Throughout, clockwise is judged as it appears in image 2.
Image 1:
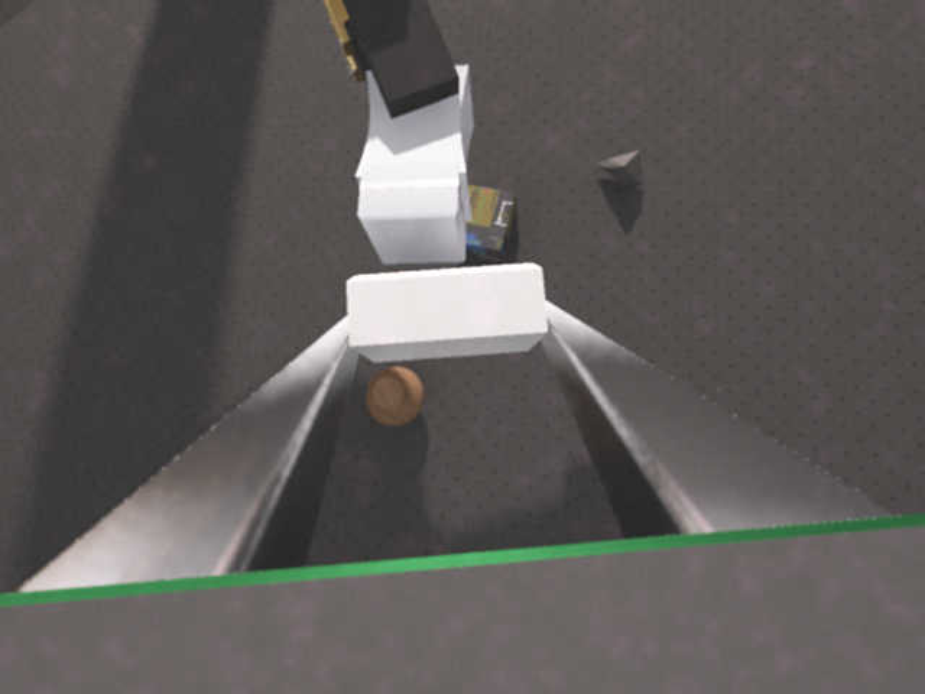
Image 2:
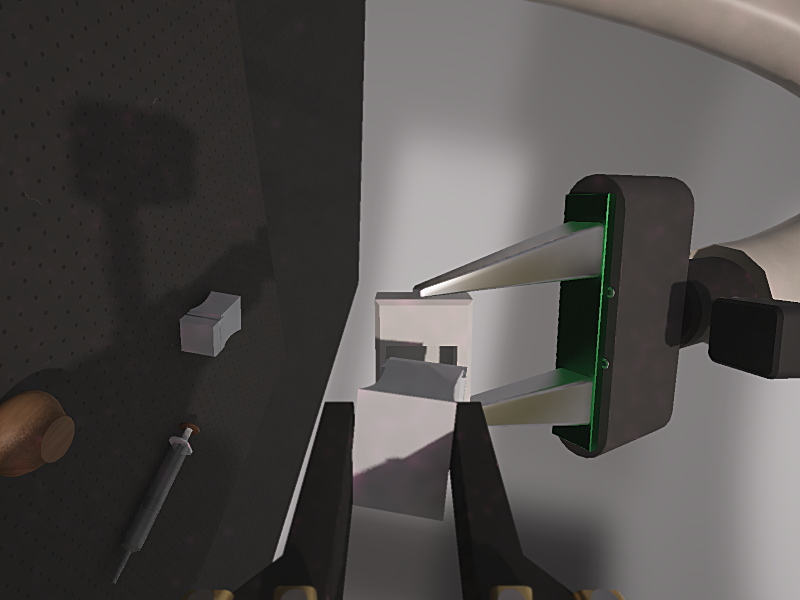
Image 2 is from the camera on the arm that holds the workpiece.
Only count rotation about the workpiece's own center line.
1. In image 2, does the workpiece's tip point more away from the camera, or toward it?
Away

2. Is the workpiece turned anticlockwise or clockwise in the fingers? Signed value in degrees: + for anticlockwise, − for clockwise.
-6

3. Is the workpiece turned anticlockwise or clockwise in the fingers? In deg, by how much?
Clockwise, 6 degrees
